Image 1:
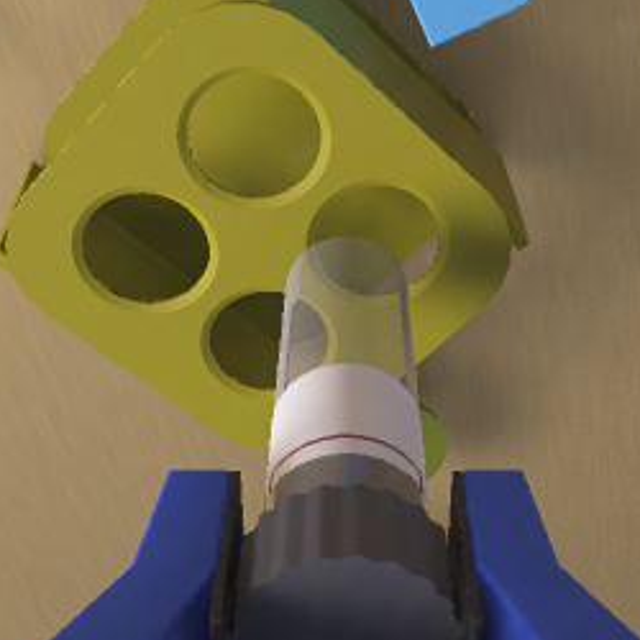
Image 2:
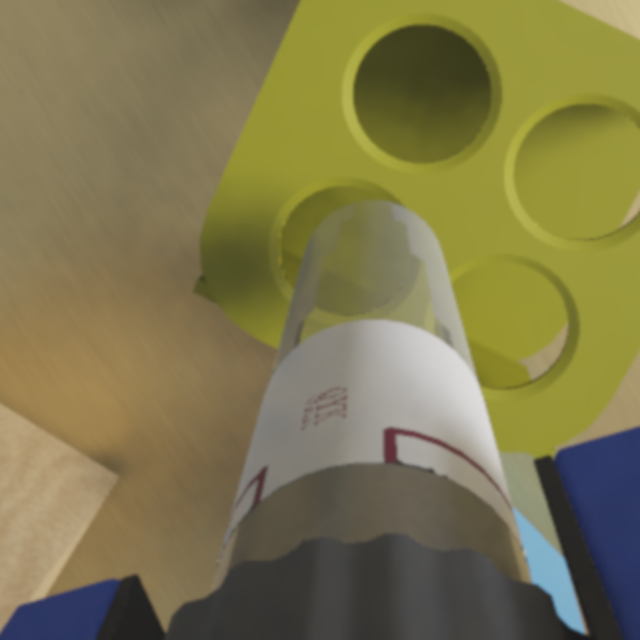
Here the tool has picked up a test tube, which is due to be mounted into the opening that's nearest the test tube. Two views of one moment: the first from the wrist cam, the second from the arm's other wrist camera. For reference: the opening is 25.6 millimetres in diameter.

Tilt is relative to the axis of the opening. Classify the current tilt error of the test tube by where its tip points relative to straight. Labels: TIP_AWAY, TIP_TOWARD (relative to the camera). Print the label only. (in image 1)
TIP_AWAY
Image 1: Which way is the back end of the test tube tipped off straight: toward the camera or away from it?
The back end is tipped toward the camera.
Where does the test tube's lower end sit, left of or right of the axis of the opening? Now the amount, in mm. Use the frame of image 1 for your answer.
Left, 7.0 mm
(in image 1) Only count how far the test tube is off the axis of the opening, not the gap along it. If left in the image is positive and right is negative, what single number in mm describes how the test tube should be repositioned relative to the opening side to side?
-7.0 mm
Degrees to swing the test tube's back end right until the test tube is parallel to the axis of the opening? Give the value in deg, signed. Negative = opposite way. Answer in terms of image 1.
2
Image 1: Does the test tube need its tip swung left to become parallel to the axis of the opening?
Yes
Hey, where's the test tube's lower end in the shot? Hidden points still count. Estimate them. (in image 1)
[346, 290]
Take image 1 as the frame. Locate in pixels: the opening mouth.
[377, 245]
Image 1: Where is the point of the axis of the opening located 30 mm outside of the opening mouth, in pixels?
[387, 325]
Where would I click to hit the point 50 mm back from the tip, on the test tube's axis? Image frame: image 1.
[346, 433]
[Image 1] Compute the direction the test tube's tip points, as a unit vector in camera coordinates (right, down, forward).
[-0.02, -0.53, 0.85]
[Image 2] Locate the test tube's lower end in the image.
[373, 266]
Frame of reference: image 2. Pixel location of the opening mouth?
[344, 253]
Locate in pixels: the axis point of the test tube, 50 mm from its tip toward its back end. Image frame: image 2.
[373, 433]
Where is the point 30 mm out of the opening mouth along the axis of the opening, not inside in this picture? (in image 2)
[324, 304]
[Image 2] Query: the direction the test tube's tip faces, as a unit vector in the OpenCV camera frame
[0.01, -0.22, 0.98]
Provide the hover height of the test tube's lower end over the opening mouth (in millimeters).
17.1 mm
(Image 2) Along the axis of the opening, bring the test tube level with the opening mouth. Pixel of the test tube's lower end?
[379, 241]
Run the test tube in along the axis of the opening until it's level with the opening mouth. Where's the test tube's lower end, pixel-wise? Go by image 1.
[343, 246]
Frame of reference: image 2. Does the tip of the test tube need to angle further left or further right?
Further right
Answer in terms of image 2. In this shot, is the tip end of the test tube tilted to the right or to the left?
It's tilted to the left.
